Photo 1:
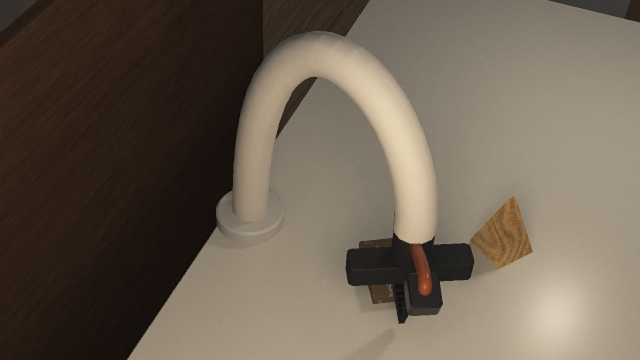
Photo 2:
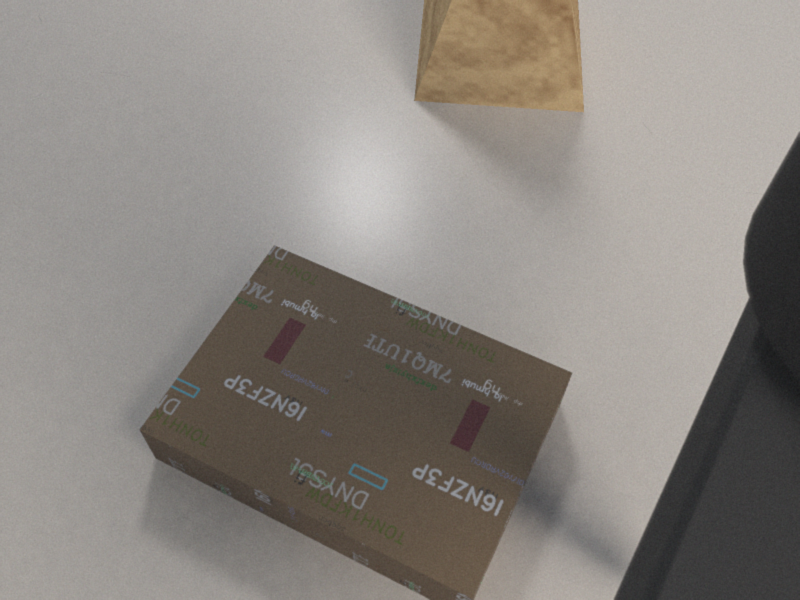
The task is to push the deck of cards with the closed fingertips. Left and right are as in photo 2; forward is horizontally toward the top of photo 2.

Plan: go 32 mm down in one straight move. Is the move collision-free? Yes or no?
No
